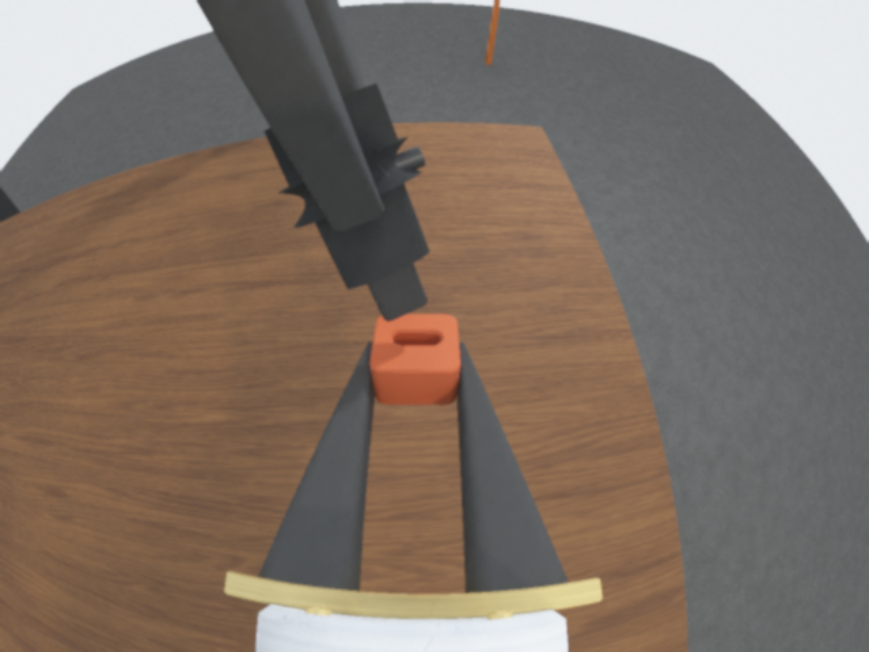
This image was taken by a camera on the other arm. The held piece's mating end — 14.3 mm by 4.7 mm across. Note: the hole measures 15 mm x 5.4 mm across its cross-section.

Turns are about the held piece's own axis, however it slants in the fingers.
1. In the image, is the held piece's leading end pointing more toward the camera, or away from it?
Away
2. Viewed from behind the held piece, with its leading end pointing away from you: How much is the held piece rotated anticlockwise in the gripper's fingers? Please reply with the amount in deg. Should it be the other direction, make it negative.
+18.3
